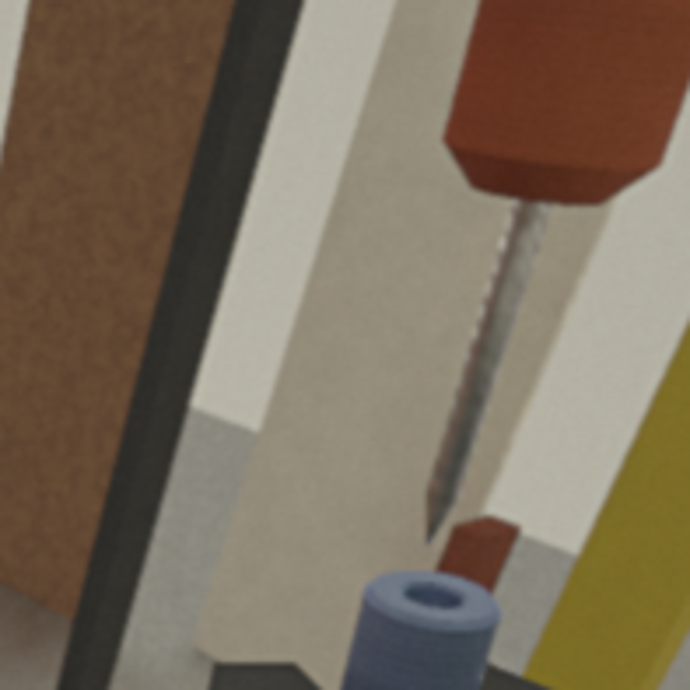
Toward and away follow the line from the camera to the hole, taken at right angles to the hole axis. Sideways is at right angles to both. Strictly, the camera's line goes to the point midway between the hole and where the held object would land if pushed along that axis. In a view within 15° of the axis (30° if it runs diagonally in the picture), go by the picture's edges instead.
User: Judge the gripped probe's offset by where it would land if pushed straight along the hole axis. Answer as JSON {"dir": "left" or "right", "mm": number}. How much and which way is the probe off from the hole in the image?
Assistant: {"dir": "left", "mm": 1}
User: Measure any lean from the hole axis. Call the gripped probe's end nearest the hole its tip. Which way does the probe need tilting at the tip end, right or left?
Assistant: Right
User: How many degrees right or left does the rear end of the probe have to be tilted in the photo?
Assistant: 2° left.
